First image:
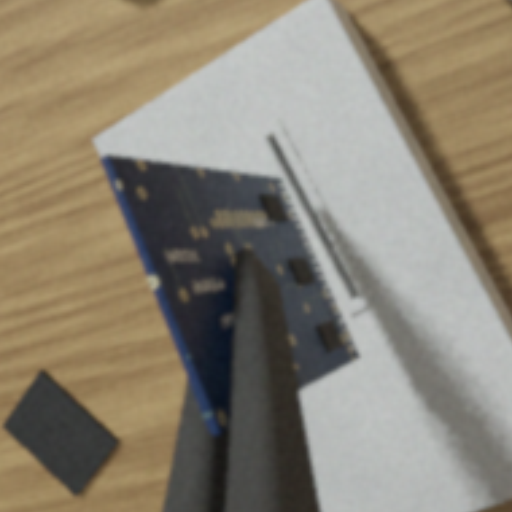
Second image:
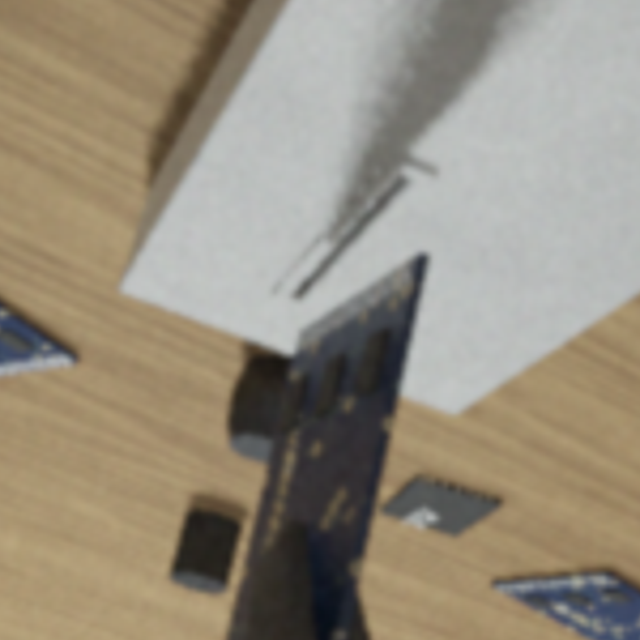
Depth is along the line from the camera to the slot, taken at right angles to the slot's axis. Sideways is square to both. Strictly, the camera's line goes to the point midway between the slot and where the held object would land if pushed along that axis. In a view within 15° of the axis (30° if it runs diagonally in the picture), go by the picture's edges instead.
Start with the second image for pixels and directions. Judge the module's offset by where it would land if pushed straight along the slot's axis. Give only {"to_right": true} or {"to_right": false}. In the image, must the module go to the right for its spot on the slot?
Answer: {"to_right": false}
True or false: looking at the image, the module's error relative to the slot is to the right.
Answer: True
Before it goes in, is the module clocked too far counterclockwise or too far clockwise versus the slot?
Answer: clockwise
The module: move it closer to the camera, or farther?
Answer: Farther
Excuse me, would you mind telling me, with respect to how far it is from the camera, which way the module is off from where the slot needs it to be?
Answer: Too near the camera
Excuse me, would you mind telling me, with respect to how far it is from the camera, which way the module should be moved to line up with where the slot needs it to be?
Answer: Farther from the camera
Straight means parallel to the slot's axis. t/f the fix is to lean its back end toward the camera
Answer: true
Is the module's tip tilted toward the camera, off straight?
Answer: Yes.
